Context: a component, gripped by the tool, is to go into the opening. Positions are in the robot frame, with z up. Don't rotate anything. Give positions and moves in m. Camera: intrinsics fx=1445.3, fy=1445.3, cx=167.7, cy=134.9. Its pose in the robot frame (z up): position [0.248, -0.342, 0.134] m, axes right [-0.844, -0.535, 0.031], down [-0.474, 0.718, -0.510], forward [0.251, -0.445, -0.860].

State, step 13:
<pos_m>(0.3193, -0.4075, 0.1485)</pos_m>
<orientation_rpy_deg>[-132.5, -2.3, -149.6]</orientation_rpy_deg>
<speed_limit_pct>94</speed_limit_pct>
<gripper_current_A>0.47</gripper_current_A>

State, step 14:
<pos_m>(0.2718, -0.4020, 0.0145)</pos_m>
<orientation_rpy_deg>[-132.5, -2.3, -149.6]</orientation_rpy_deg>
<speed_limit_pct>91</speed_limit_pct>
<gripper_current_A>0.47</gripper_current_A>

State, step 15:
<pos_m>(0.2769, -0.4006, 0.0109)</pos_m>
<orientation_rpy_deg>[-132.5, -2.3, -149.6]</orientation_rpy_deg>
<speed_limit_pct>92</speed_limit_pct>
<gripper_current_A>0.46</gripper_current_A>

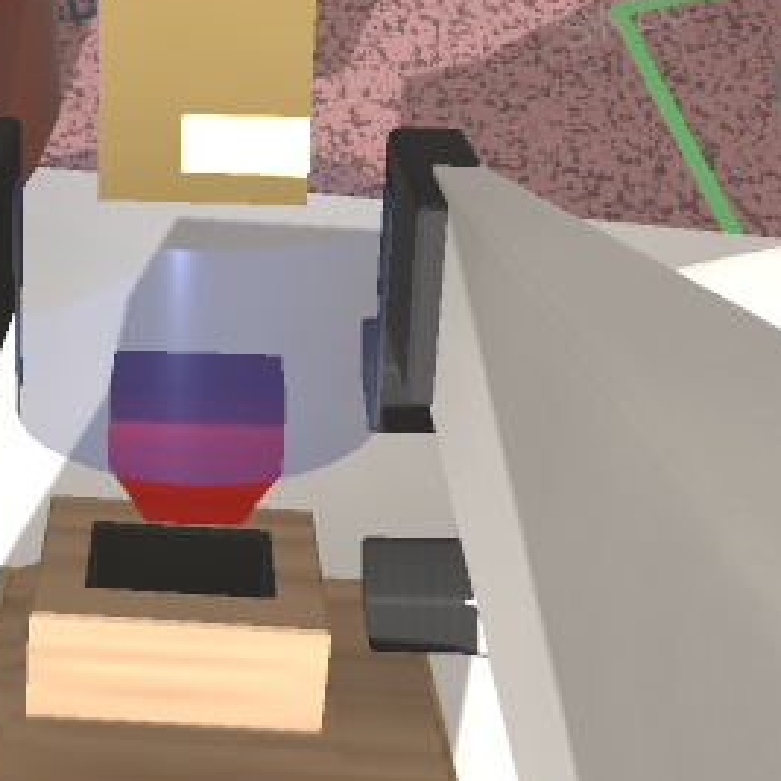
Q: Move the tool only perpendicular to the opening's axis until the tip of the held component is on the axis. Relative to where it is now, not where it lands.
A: (0.0045, -0.0066, -0.0073)
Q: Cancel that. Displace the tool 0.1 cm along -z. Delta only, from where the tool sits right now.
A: (0.0000, 0.0000, -0.0010)
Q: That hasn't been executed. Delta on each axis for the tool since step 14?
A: (0.0051, 0.0014, -0.0036)
